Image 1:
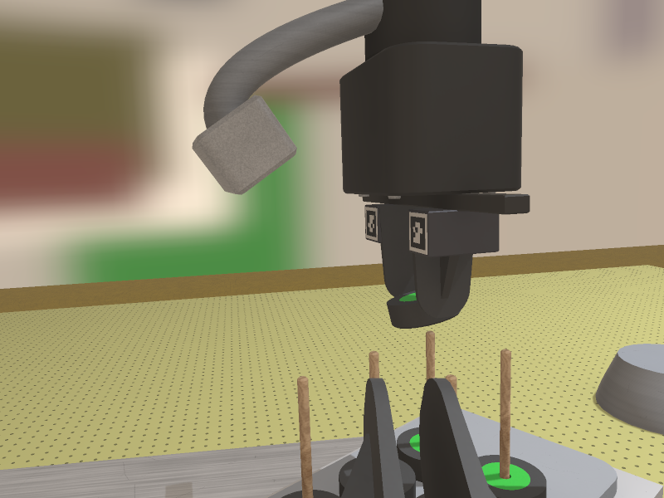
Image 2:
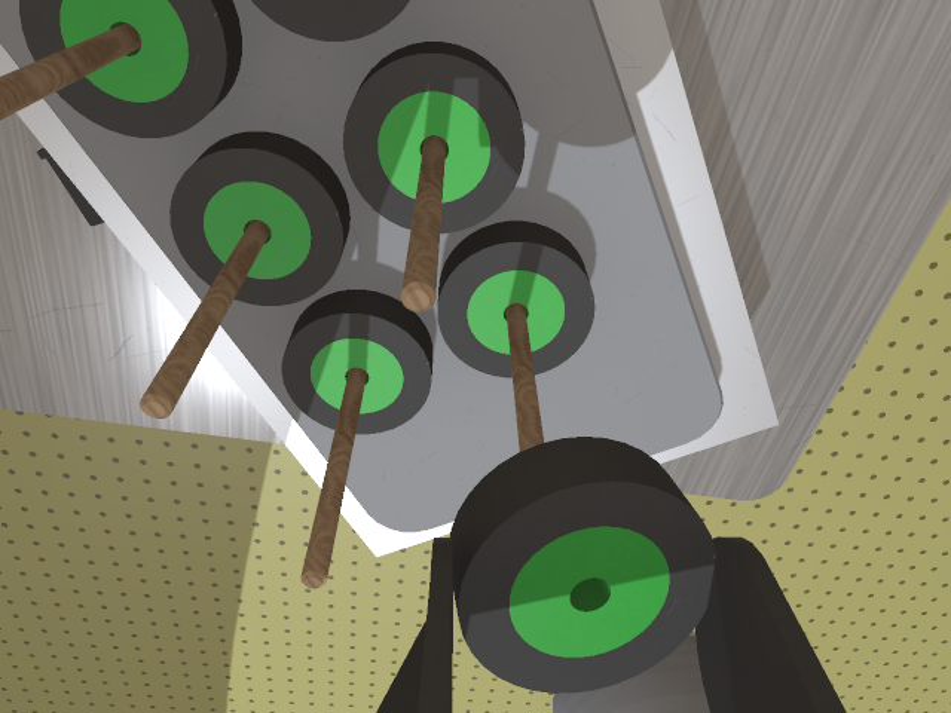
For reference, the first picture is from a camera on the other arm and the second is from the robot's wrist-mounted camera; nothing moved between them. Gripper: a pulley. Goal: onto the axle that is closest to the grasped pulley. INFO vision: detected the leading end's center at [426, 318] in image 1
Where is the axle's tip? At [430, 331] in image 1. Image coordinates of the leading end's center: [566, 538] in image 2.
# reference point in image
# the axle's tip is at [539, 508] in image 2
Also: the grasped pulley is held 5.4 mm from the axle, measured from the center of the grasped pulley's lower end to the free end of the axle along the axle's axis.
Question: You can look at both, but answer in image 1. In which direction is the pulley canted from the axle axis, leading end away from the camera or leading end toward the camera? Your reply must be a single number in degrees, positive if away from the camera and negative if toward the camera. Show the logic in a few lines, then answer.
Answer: If it were straight, the pulley would be seen about 74° from end-on
It's seen about 77° from end-on
Its back end leans 77 - 74 = 3° away from the camera, so its leading end points toward the camera
=> -3
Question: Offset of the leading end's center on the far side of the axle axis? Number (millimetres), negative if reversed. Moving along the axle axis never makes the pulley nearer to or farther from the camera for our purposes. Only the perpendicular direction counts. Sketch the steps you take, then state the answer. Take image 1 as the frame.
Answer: Image 1: leading end at [426, 318], axle at [430, 331]
Image 2: leading end at [566, 538], axle at [539, 508]
Let g be the gap along the axis, d the offset away from image 1's camera, and s the offset to the right in image 1
s ≈ -1.6 mm
In image 1 it looks 5.9 mm out along the axis: 0.96 g + 0.29 d = 5.9
In image 2 it looks 3.0 mm across the axis (right is positive): 0.81 d - 0.58 s = 3.0
Solving: g = 5.4 mm, d = 2.6 mm
=> 2.6
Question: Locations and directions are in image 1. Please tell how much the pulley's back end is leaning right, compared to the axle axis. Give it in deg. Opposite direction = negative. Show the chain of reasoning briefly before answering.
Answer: Leading end at [426, 318]
10 mm back along its center line: [420, 296]
If it were straight, that would be at [426, 295]
The difference has a component of 5.2 px left
At about 2.31 px/mm, that's 5.2 / 2.31 = 2.3 mm
Its back end leans asin(2.3 / 10) = 13° that way, so its leading end points right
=> -13
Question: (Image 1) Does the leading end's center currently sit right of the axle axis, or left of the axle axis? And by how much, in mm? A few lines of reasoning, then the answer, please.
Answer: Leading end at [426, 318], axle at [430, 331]
Gap along the axis ≈ 5.4 mm
Pushed straight on, it lands at [426, 329]
Its miss has a component of 3.7 px left
Scale that way ≈ 2.32 px/mm
Offset = 3.7 / 2.32 = 1.6 mm
=> 1.6 mm left
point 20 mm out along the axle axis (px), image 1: [429, 286]
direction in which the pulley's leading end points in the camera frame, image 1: [0.25, 0.97, 0.05]
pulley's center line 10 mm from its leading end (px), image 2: [589, 591]
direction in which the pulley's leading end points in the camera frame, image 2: [-0.15, -0.39, 0.91]
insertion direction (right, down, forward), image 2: [-0.01, -0.56, 0.83]
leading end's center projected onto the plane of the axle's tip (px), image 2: [561, 507]
